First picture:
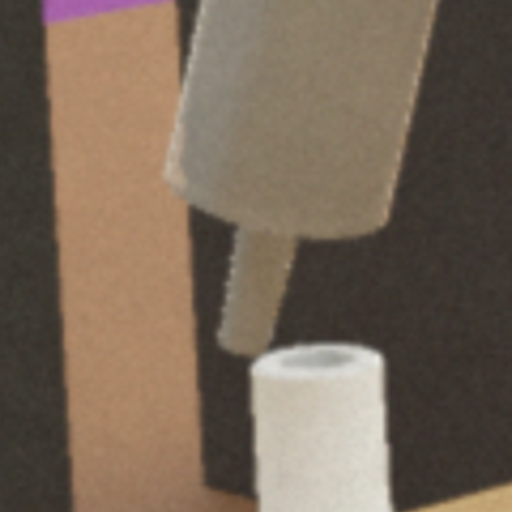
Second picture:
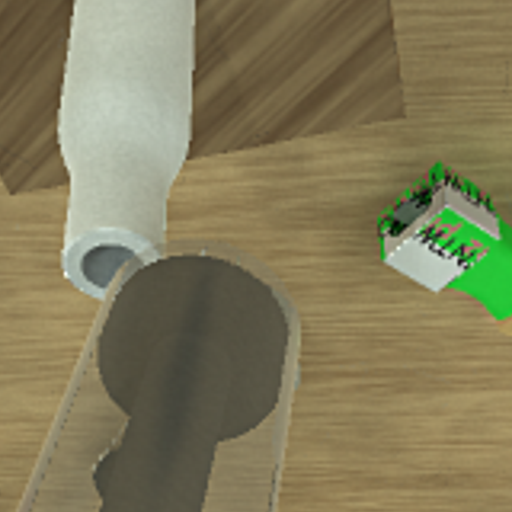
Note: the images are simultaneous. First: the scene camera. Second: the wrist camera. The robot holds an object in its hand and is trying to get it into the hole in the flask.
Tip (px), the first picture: (242, 345)
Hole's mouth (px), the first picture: (316, 360)
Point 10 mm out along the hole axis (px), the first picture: (311, 262)
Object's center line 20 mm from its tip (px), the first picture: (285, 155)
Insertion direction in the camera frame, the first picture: [0.03, 0.99, 0.15]
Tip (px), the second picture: (220, 258)
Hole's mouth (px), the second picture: (112, 267)
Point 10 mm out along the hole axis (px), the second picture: (107, 326)
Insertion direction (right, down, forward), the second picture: [-0.01, -0.81, 0.58]
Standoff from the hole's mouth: 5.1 mm
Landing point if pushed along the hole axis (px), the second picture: (220, 229)
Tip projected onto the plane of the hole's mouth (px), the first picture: (245, 396)
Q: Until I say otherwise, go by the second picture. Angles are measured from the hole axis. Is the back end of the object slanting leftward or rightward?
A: It slants leftward.
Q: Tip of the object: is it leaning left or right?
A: Right.
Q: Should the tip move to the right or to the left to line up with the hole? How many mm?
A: 12.9 mm left
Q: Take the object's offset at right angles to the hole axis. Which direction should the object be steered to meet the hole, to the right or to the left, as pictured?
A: It should be steered to the left.
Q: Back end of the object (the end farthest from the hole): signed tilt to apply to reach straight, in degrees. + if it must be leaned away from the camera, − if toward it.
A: 15°
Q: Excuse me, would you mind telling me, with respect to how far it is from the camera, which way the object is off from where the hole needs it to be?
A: Too near the camera
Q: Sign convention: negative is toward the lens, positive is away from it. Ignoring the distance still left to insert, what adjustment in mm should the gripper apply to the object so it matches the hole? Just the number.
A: 7.6
